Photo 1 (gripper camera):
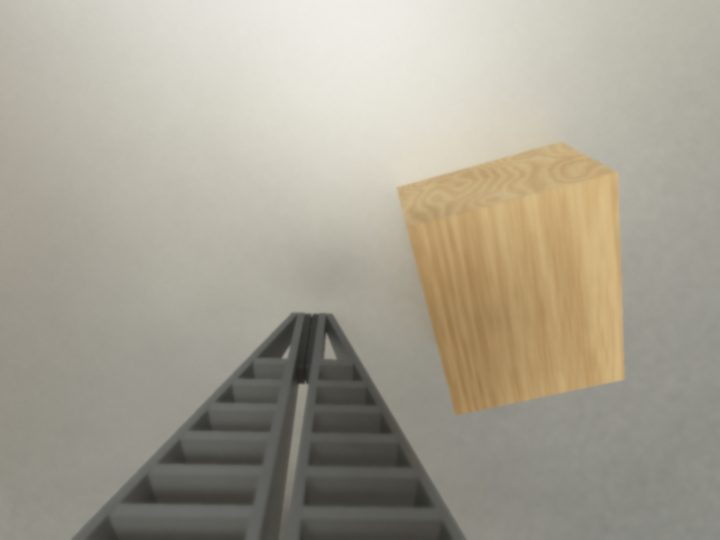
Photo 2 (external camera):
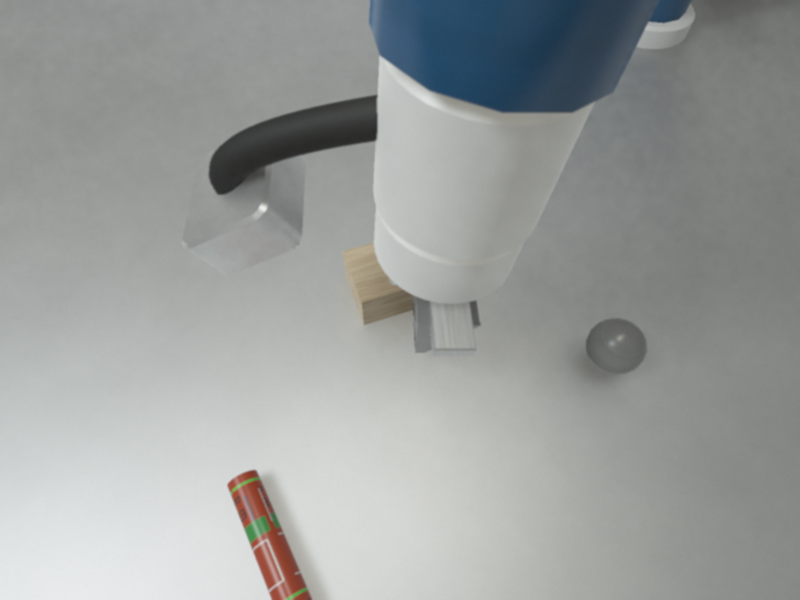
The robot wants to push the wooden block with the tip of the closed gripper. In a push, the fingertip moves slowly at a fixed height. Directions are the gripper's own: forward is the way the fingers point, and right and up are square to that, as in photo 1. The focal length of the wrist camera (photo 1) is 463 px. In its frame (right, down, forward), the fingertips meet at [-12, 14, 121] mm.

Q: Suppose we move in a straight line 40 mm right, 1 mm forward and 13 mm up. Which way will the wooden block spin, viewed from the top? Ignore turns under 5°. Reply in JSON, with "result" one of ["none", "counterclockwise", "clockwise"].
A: {"result": "none"}

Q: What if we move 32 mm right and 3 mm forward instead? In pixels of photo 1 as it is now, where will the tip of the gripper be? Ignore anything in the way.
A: [432, 317]
